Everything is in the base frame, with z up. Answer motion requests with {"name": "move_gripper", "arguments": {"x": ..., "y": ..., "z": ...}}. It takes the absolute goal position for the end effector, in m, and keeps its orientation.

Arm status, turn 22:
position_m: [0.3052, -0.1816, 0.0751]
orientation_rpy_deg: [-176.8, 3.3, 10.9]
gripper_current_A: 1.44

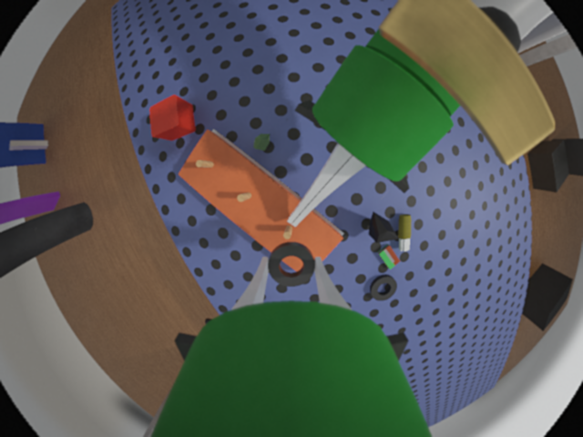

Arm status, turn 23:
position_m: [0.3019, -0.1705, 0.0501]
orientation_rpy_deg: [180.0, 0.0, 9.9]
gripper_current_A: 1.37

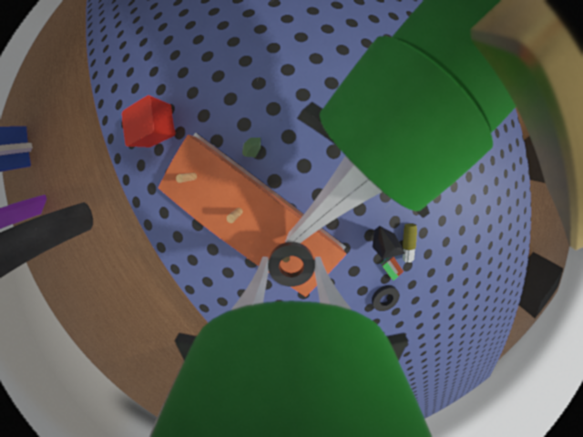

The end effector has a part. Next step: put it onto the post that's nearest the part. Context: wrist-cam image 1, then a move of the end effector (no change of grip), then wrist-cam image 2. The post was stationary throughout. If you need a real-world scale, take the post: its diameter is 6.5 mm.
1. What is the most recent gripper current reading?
1.37 A
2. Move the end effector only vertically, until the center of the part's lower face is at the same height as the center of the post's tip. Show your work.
Now at [0.3019, -0.1705, 0.0501]
Move by [0.0000, 0.0000, -0.0002]
x: 0.3019 + 0.0000 = 0.3019
y: -0.1705 + 0.0000 = -0.1705
z: 0.0501 - 0.0002 = 0.0499
So: {"name": "move_gripper", "arguments": {"x": 0.3019, "y": -0.1705, "z": 0.0499}}
